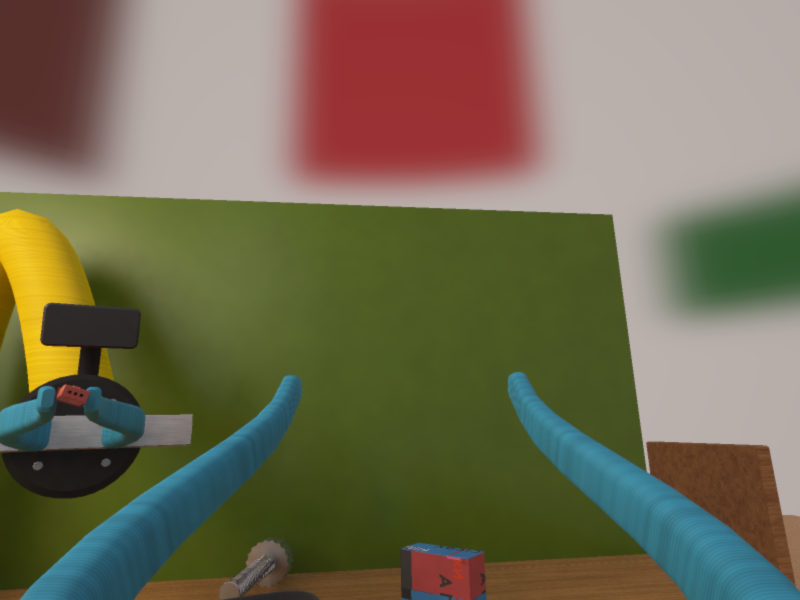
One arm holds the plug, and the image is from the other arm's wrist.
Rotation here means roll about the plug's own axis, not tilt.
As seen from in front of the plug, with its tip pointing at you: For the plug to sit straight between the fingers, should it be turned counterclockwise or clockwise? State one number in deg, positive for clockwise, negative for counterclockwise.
-17

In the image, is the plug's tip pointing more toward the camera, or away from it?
toward

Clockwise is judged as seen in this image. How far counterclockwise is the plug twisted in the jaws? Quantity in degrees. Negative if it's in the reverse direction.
-17
